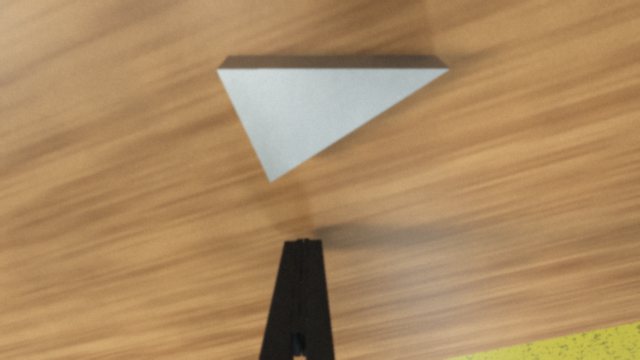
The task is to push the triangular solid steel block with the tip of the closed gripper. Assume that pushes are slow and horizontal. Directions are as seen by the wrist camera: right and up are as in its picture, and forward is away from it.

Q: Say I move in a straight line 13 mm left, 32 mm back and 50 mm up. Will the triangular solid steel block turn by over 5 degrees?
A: Yes
